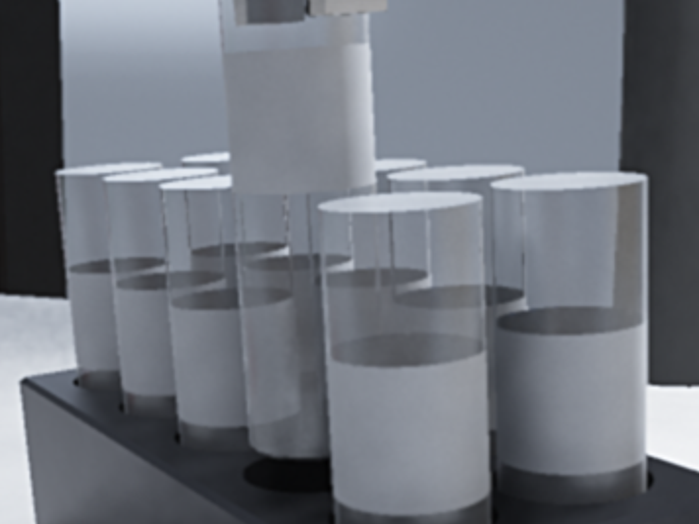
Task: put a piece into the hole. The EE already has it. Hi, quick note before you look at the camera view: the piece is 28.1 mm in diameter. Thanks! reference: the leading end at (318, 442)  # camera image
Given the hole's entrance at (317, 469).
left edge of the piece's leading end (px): (257, 445)
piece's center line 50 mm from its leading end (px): (303, 197)
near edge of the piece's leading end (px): (319, 459)
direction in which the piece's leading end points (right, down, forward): [0.07, 0.97, 0.24]
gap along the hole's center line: 6.1 mm
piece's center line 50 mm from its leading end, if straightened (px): (303, 197)
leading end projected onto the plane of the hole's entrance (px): (320, 470)
